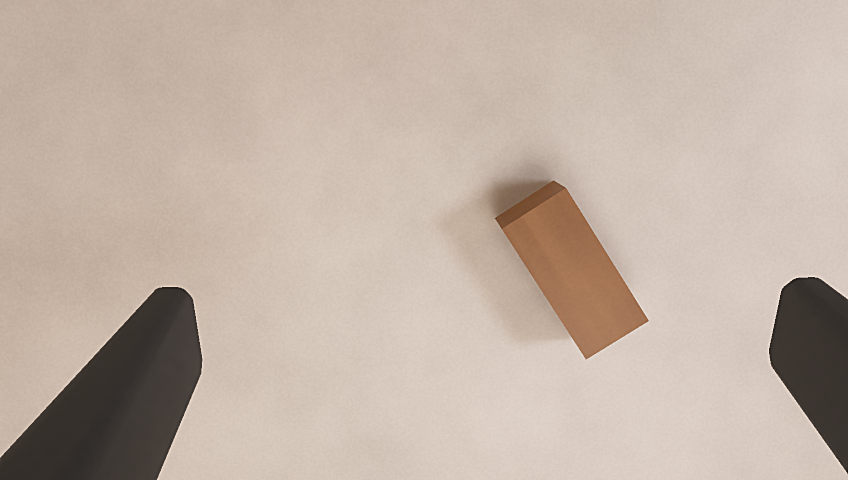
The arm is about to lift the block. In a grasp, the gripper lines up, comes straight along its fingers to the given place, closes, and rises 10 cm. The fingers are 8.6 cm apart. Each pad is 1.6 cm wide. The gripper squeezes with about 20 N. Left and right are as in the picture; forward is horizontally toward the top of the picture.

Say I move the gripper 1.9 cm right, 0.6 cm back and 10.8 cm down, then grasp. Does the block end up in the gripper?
Yes.

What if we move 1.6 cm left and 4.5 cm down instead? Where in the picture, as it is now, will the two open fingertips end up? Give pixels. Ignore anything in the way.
[181, 266] and [601, 260]

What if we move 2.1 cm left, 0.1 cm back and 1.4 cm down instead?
[96, 312] and [614, 303]

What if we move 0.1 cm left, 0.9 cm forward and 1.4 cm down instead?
[211, 249] and [735, 241]
